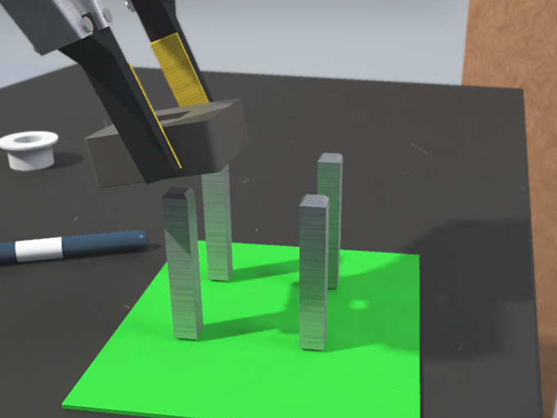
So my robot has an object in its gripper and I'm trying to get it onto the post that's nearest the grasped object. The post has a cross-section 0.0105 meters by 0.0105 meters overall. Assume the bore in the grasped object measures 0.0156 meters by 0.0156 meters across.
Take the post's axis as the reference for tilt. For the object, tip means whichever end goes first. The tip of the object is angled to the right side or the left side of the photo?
It is angled to the right side.
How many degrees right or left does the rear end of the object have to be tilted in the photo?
9° right.
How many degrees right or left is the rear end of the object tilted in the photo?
9° left.
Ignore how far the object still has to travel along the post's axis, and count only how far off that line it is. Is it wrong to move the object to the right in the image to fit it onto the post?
Yes
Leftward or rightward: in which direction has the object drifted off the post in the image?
Rightward
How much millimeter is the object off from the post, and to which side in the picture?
0.8 mm to the right
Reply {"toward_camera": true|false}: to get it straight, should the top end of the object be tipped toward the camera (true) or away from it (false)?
{"toward_camera": true}
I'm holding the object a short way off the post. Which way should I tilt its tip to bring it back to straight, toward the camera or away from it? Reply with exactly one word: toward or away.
away
